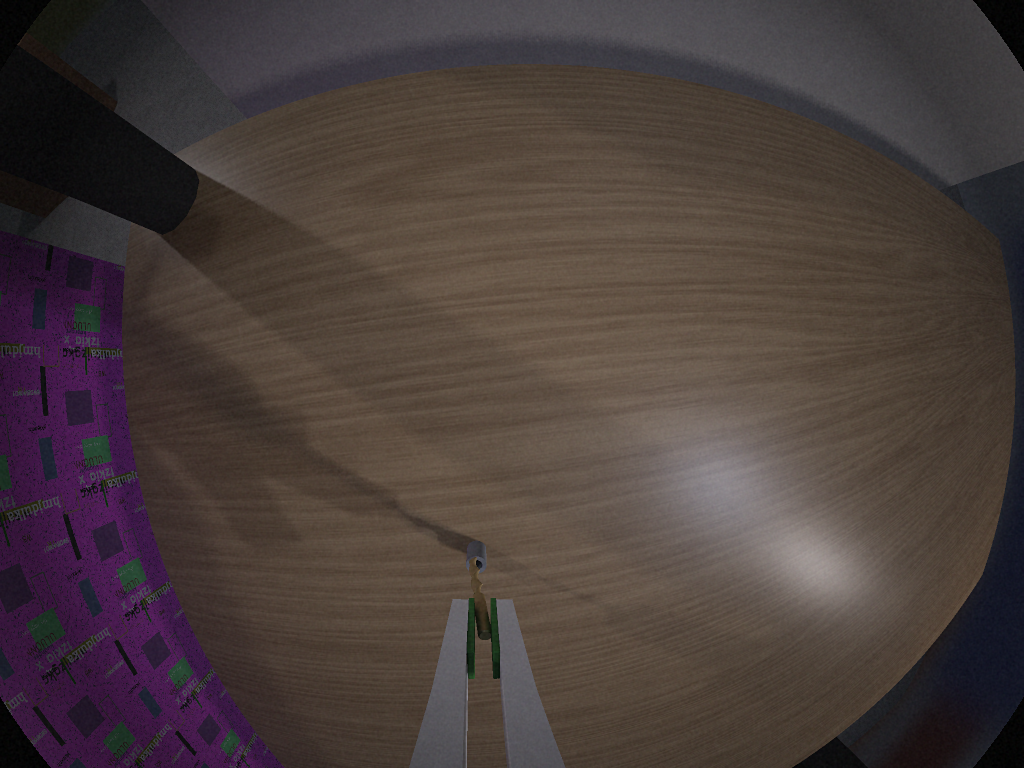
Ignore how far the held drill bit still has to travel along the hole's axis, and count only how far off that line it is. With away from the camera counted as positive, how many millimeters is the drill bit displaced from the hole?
-3.8 mm
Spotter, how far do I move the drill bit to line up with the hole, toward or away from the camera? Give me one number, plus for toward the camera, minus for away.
-3.8 mm
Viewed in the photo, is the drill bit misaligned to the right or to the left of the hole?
Left
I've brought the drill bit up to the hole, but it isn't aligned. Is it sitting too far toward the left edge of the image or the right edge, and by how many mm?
The left edge, 1.8 mm
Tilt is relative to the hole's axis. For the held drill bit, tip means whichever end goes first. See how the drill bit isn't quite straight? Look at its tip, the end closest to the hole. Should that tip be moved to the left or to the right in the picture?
Right
